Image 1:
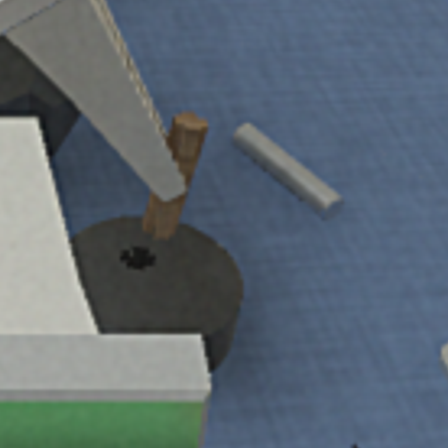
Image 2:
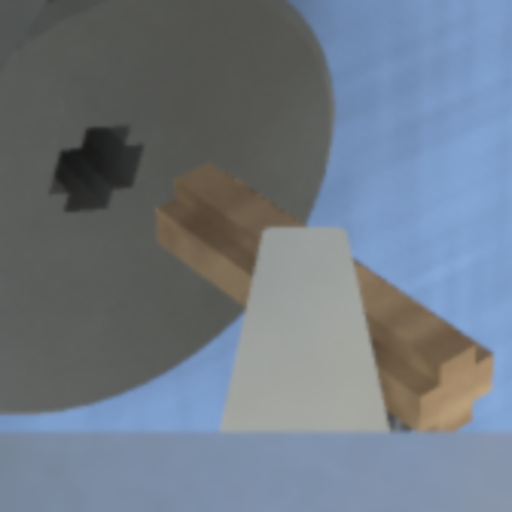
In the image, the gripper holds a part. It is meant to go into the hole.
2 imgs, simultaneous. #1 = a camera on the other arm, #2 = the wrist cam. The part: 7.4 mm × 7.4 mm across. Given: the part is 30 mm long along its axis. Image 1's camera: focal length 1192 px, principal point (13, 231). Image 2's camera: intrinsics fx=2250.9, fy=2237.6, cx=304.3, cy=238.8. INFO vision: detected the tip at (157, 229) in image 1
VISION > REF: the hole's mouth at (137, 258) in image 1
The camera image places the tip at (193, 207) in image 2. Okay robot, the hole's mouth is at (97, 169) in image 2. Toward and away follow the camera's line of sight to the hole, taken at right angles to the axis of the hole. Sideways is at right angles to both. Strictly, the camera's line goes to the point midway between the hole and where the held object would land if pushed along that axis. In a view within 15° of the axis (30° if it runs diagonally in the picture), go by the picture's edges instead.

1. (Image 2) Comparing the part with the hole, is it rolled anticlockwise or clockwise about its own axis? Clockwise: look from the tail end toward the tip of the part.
Anticlockwise
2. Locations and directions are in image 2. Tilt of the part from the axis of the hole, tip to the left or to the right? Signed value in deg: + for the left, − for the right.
8.2
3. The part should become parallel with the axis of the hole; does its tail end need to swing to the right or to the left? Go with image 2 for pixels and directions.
Left
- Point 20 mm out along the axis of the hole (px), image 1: (147, 193)
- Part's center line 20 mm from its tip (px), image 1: (179, 159)
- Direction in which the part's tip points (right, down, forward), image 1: [-0.17, 0.78, 0.60]
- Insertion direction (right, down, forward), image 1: [-0.04, 0.76, 0.65]
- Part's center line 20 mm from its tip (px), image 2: (359, 325)
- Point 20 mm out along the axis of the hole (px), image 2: (224, 304)
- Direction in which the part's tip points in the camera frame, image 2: [-0.66, -0.45, 0.60]
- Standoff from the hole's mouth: 8.9 mm
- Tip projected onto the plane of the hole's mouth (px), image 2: (138, 151)
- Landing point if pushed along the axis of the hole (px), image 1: (153, 257)
